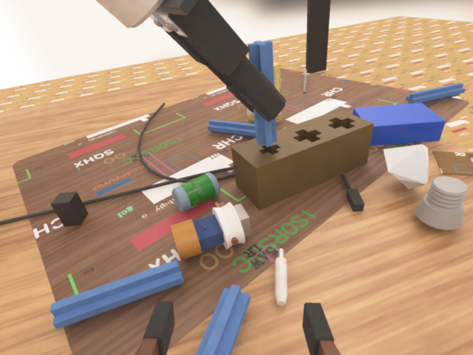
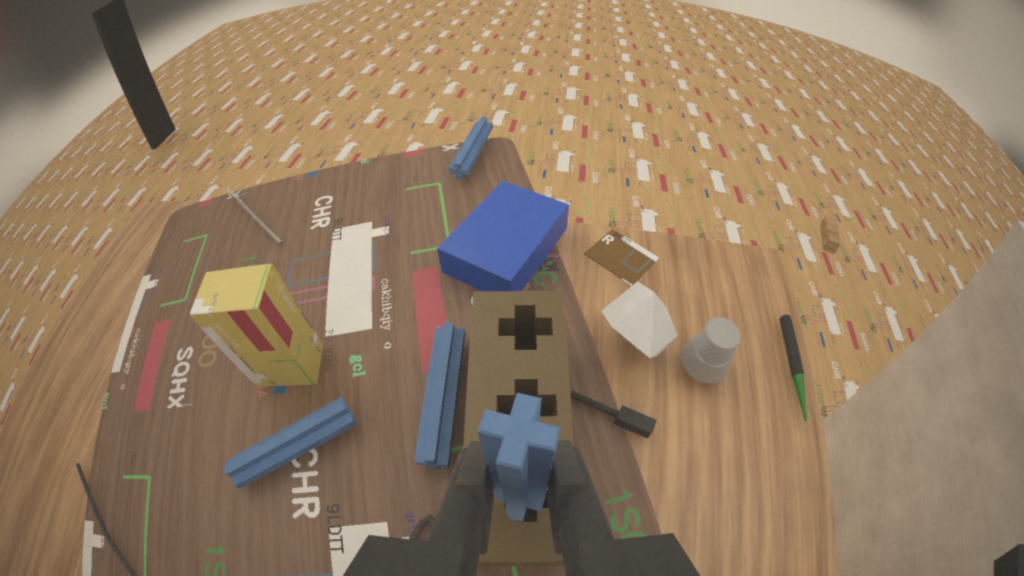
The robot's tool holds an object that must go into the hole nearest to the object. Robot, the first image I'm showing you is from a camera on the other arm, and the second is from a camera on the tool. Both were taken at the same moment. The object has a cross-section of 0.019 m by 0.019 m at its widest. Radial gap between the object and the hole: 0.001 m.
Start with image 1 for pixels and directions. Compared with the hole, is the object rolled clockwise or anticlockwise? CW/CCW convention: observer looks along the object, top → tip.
clockwise
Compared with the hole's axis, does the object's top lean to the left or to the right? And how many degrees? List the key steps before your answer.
Tip at [266, 142]
50 mm back along its center line: [263, 92]
If it were straight, that would be at [263, 92]
The difference has a component of 0.5 px to the left
At about 1.13 px/mm, that's 0.5 / 1.13 = 0.4 mm
Its top leans asin(0.4 / 50) = 0° that way
Final answer: 0 degrees
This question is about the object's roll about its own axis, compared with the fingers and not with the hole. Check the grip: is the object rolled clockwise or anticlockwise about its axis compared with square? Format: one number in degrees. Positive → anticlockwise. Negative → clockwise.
-15
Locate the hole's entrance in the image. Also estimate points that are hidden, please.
[269, 149]
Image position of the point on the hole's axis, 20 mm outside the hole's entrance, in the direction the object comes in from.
[268, 130]
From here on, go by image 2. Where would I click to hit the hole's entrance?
[527, 499]
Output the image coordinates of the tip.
[521, 499]
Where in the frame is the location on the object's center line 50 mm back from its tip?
[520, 471]
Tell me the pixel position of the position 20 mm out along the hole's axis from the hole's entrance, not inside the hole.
[528, 489]
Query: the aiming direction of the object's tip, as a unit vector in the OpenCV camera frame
[0.02, 0.62, 0.78]
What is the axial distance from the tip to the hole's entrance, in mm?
6.6 mm
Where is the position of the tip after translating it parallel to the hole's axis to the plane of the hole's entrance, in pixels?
[521, 502]
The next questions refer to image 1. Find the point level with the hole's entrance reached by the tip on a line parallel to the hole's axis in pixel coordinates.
[267, 148]
